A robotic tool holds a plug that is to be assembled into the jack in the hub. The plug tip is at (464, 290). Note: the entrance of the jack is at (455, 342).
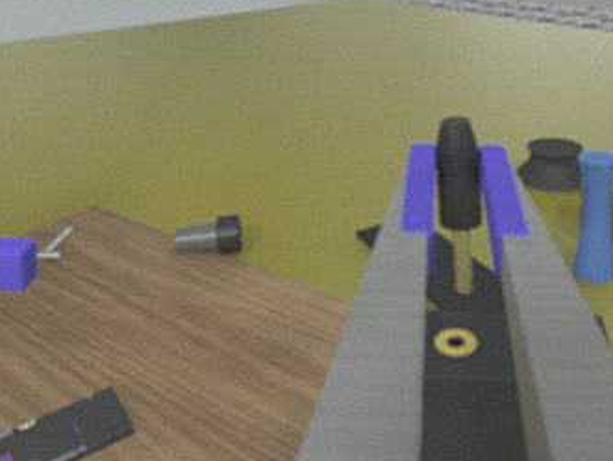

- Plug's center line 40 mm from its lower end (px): (455, 131)
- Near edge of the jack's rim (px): (455, 348)
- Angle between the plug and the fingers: 90°
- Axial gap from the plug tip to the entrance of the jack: 0.0138 m
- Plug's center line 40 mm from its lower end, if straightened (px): (463, 131)
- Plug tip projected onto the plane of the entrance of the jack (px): (464, 342)
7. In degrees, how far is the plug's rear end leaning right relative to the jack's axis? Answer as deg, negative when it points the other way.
-3
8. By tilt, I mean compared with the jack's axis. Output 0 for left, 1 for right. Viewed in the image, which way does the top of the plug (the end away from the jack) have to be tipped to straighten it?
1
